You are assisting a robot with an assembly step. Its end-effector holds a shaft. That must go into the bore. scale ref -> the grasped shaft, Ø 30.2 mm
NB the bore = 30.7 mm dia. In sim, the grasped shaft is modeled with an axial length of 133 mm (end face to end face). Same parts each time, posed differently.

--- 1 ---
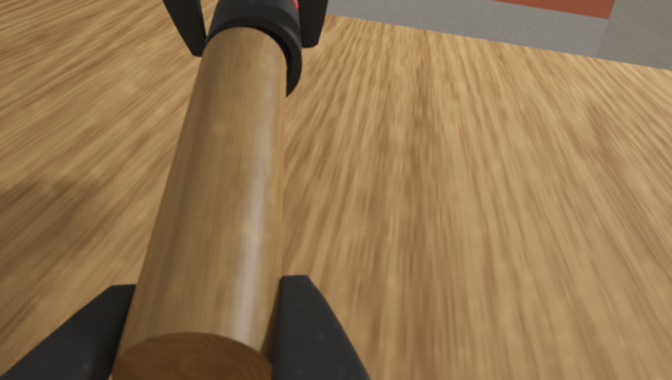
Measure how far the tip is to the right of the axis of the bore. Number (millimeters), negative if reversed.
-3
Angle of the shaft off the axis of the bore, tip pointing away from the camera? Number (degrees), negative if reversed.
0
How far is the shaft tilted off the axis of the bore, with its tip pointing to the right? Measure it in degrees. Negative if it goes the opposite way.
0
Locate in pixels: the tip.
(244, 67)
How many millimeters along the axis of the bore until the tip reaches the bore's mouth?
9 mm

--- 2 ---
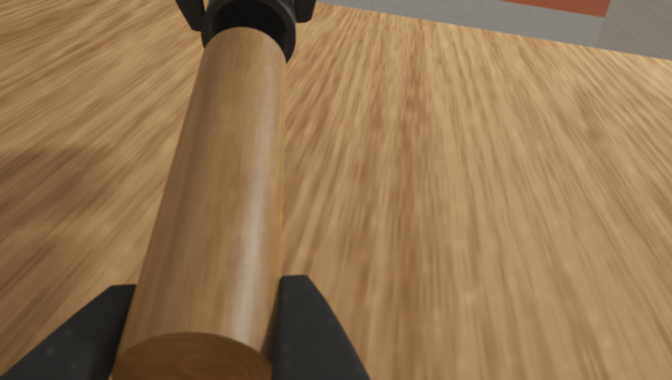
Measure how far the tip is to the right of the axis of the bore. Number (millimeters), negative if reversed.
0
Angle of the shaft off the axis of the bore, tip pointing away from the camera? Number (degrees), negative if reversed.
0
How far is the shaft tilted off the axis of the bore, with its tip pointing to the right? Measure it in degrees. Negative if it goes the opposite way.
0
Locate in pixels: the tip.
(244, 67)
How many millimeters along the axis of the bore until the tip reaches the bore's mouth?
27 mm

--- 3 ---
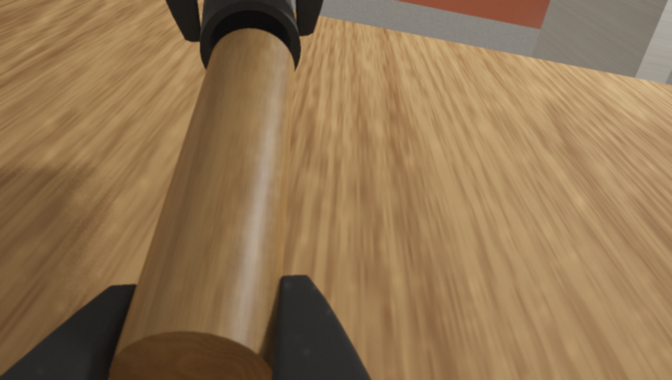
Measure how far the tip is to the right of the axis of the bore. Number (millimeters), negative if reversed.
0
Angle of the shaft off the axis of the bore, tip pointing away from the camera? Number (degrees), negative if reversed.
0
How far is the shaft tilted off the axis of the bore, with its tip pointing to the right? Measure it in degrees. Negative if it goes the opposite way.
6
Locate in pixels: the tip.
(252, 68)
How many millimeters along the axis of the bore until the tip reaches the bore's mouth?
10 mm

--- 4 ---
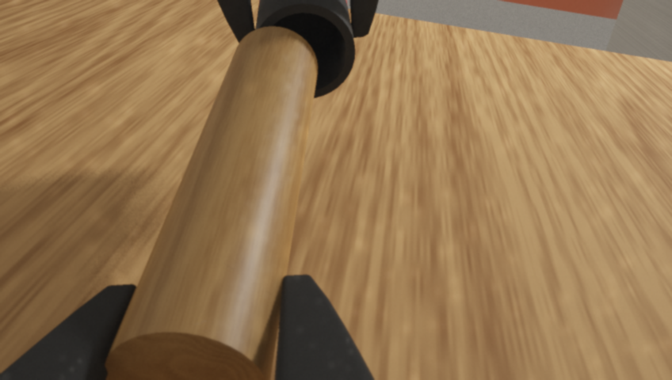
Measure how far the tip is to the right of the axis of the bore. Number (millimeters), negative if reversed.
-10
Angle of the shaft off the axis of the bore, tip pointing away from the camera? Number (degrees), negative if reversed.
0
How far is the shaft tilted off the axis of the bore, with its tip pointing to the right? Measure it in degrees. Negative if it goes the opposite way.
6
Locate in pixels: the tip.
(275, 66)
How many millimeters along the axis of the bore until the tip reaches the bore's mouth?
5 mm
